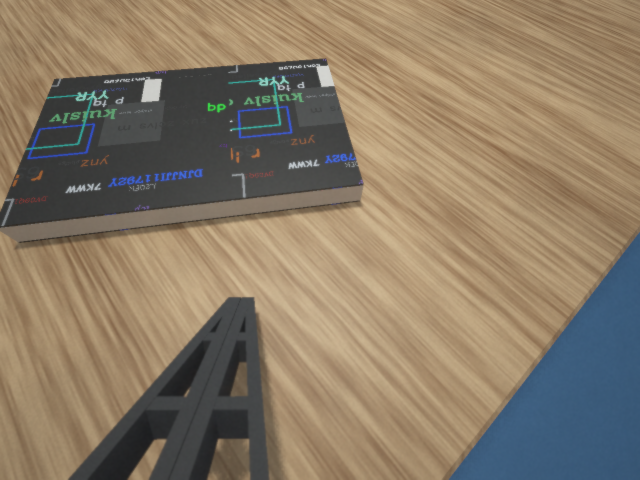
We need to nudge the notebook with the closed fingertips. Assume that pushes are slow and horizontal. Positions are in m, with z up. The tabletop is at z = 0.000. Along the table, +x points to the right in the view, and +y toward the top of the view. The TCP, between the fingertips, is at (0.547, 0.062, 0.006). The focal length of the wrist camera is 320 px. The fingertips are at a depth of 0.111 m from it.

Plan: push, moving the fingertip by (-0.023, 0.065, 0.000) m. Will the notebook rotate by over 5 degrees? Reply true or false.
false

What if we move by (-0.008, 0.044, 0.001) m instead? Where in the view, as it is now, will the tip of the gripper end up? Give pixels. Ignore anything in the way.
(234, 200)

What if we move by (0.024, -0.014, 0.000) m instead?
(309, 348)

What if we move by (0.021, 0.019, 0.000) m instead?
(305, 256)
